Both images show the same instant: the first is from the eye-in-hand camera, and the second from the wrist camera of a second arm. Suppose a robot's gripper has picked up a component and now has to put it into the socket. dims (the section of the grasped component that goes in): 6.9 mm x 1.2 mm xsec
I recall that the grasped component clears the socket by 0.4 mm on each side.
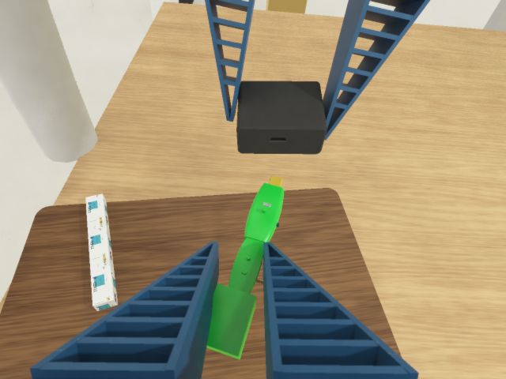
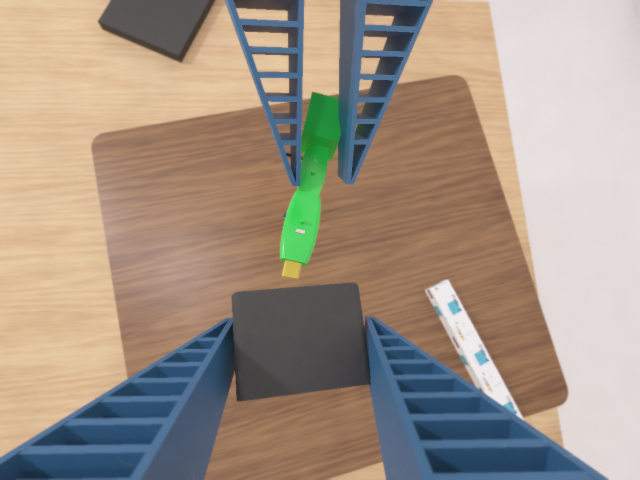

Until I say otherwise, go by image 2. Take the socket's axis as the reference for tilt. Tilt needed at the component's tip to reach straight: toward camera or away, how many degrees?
Away, 3°

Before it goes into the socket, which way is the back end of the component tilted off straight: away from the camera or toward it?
The back end is tilted 3° away from the camera.

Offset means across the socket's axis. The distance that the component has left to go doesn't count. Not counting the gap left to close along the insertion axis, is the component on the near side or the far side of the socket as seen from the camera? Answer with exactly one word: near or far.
far

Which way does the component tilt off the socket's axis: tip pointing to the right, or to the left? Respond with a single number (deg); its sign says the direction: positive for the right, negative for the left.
-17

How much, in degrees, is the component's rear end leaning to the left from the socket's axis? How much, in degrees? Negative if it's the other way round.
-17
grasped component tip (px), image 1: x=276, y=177
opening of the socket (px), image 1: x=278, y=139
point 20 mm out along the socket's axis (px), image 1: x=279, y=173
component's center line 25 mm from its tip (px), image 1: x=263, y=218
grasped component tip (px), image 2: x=290, y=277
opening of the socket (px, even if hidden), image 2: x=298, y=290
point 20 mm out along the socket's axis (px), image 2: x=293, y=236
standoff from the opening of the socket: 9 mm
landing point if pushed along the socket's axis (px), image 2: x=292, y=299
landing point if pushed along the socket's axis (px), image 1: x=276, y=163
